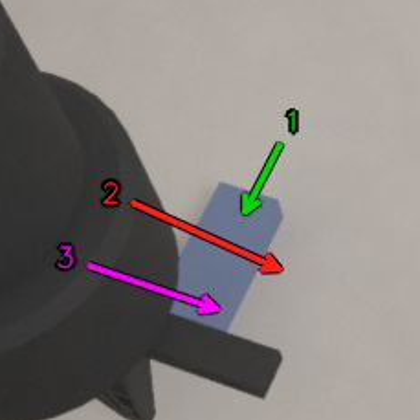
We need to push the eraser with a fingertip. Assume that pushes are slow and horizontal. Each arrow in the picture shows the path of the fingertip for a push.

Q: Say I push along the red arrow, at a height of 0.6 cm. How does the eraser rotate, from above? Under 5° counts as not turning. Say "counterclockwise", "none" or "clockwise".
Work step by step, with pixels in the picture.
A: The push goes from [133, 203] to [278, 268].
In the picture, it goes mostly right.
The center of mass is at [217, 266].
The push's line passes above the center of mass.
Pushing right, above the center of mass, turns it clockwise.
Answer: clockwise
